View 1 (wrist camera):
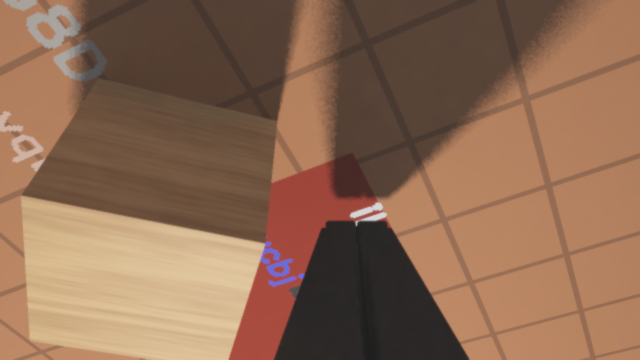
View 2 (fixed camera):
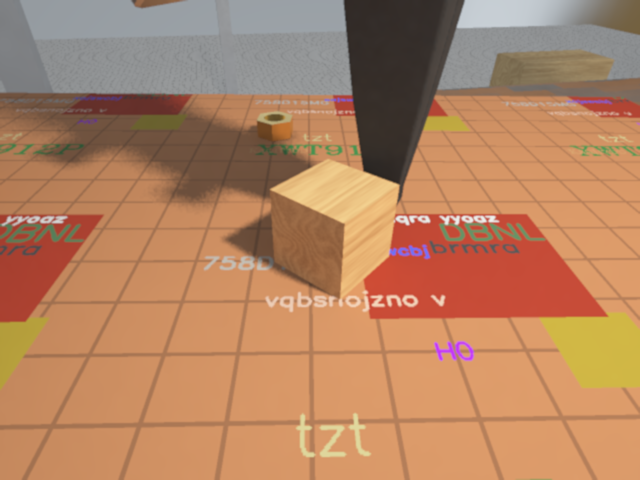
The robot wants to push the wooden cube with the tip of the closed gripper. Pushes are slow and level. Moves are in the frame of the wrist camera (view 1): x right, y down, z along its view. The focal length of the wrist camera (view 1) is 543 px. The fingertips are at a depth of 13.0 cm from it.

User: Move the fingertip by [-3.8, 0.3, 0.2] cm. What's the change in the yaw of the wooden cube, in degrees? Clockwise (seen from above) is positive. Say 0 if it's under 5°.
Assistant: 27

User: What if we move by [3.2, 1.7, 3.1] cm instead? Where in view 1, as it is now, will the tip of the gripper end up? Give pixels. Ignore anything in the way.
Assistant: [456, 289]

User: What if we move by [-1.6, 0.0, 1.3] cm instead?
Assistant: [289, 238]
